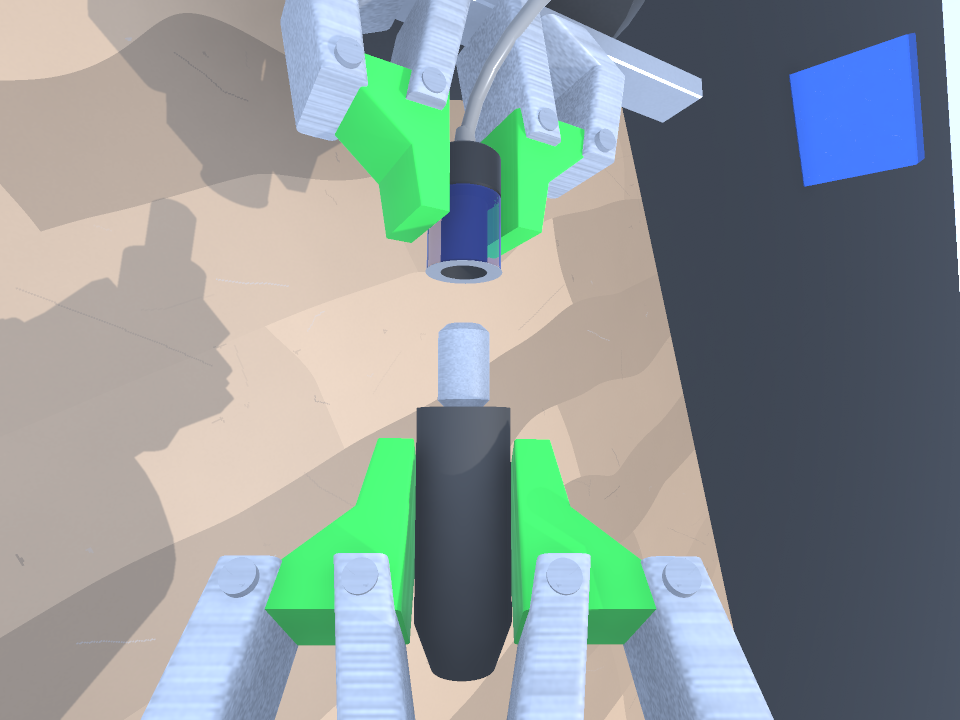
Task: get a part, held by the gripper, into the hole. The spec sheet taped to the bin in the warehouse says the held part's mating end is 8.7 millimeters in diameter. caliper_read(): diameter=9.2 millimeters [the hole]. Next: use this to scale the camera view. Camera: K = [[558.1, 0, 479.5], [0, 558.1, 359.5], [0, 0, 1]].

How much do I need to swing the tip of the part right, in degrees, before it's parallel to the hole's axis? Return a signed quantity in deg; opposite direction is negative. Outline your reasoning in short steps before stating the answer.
Tip at x=463, y=325
50 mm back along its center line: x=462, y=634
If it were straight, that would be at x=461, y=637
The difference has a component of 1.7 px right
At about 6.32 px/mm, that's 1.7 / 6.32 = 0.3 mm
Its rear end leans asin(0.3 / 50) = 0° that way
So: 0
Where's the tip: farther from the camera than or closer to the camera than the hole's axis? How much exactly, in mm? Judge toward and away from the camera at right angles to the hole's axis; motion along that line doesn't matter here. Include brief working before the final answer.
Tip at x=463, y=325, hole at x=463, y=272
Gap along the axis ≈ 13.3 mm
Pushed straight in, it lands at x=464, y=250
Its miss has a component of 22.0 px closer to the camera
Scale that way ≈ 1.74 px/mm
Offset = 22.0 / 1.74 = 12.6 mm
So: closer, 12.6 mm
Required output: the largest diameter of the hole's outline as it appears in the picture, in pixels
47 px
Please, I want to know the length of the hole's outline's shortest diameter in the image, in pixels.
14 px
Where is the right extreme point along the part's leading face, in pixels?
x=481, y=325
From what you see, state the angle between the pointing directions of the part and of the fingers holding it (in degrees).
33°
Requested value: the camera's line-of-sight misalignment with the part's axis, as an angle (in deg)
80°
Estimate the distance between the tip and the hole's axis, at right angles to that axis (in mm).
12.7 mm
